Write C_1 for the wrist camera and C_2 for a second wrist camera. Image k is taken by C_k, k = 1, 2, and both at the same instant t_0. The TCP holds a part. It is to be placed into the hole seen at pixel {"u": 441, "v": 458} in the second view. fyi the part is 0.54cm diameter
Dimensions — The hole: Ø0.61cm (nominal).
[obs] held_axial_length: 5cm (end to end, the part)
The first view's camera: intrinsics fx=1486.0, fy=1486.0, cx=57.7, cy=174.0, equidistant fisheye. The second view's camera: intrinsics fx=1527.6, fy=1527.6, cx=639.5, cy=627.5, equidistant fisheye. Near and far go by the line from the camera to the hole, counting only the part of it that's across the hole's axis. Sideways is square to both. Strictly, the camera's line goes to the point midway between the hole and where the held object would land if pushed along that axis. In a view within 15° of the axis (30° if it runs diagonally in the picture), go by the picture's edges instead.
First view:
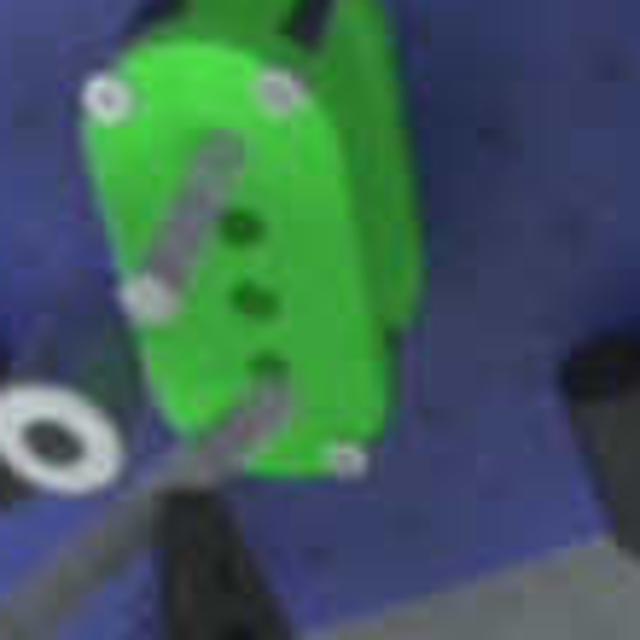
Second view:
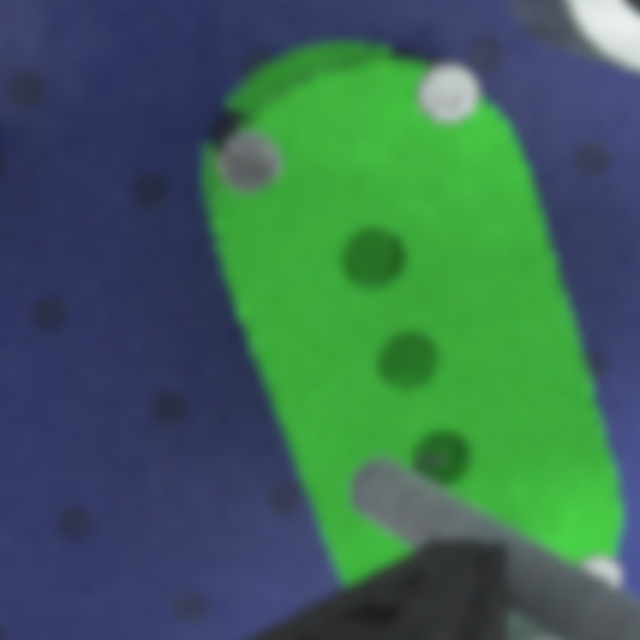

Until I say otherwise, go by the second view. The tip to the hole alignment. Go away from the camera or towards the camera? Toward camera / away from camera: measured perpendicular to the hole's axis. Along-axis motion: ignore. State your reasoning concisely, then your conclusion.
The second view: tip at (376, 487), hole at (441, 458)
The first view: tip at (272, 397), hole at (238, 227)
Let g be the gap along the axis, d the offset away from the second view's camera, and s the offset to the right in the second view
s ≈ -6.5 mm
In the second view it looks -0.8 mm out along the axis: 0.38 g + 0.92 d + 0.05 s = -0.8
In the first view it looks 14.9 mm out along the axis: 0.63 g - 0.61 d + 0.47 s = 14.9
Solving: g = 20.0 mm, d = -8.8 mm
So: Away

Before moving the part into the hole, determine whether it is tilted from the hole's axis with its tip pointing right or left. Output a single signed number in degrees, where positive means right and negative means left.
-19

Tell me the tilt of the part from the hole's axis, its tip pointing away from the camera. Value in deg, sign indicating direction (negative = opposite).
-10

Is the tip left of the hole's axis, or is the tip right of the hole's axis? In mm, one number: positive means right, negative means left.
-6.5
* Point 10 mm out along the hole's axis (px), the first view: (215, 280)
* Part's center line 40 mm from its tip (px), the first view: (13, 623)
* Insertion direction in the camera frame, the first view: [0.34, -0.55, 0.76]
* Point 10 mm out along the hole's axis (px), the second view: (462, 493)
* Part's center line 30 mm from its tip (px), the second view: (594, 617)
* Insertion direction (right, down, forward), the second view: [-0.31, -0.42, 0.85]
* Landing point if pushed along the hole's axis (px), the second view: (344, 416)
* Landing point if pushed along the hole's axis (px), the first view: (313, 282)

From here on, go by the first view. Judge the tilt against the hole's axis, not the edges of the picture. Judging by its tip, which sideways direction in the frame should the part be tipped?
Left
